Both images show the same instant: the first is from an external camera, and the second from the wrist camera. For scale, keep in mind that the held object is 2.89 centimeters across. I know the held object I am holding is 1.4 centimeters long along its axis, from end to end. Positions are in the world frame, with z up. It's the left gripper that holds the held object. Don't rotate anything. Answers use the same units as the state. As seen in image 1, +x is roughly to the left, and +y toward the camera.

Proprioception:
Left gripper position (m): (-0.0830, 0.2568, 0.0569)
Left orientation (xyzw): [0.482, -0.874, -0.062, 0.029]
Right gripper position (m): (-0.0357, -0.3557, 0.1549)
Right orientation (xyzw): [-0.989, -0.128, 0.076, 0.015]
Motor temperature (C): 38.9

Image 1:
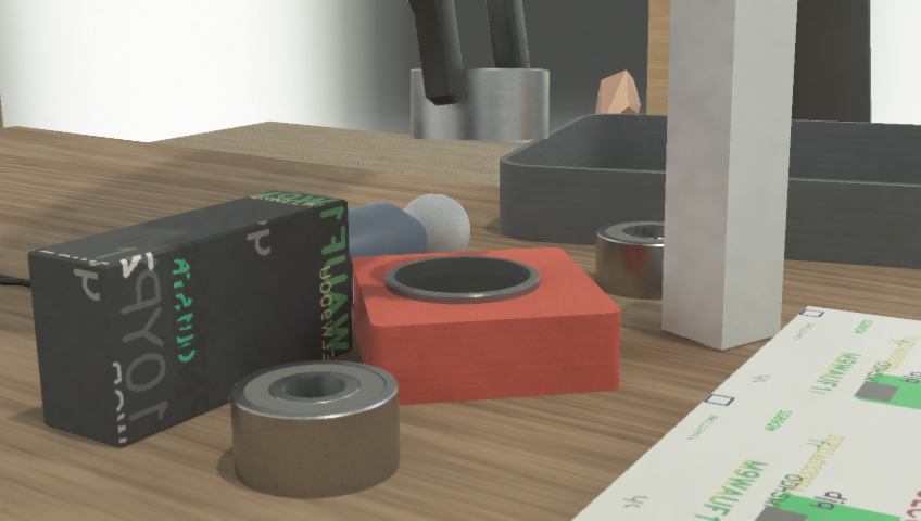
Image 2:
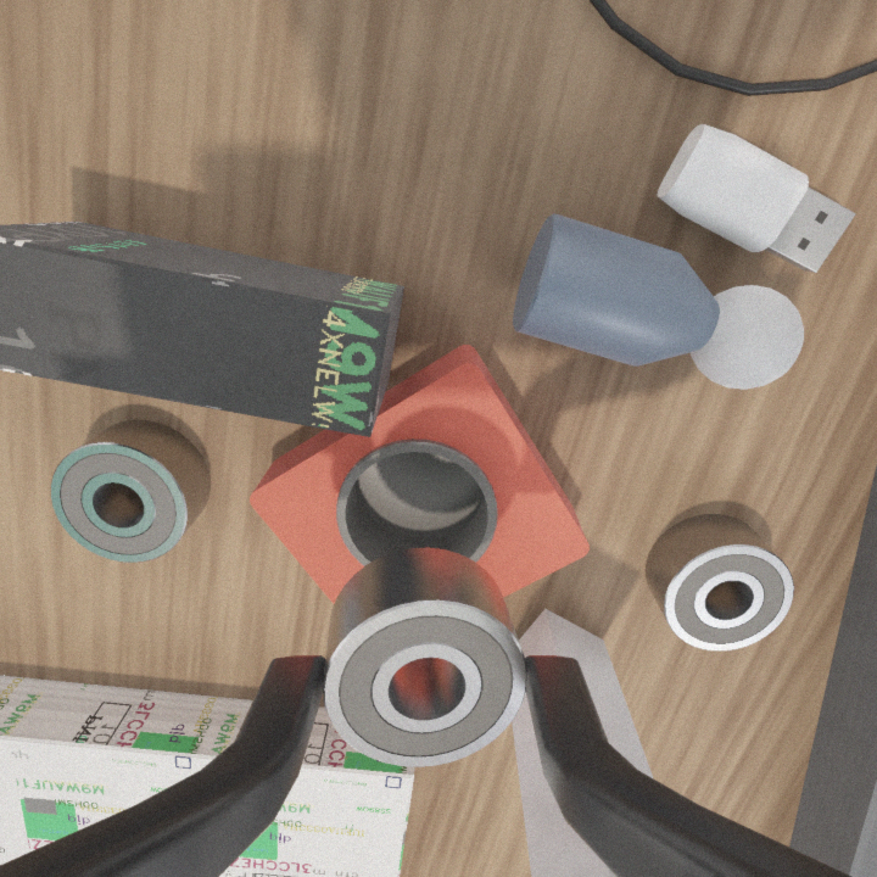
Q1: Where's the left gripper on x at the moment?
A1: -0.0830
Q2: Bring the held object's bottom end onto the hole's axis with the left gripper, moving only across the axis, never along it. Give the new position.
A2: (-0.0791, 0.2564, 0.0569)
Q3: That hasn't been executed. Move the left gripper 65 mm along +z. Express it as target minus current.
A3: (0.0000, 0.0000, 0.0650)
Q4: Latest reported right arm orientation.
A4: [-0.989, -0.128, 0.076, 0.015]
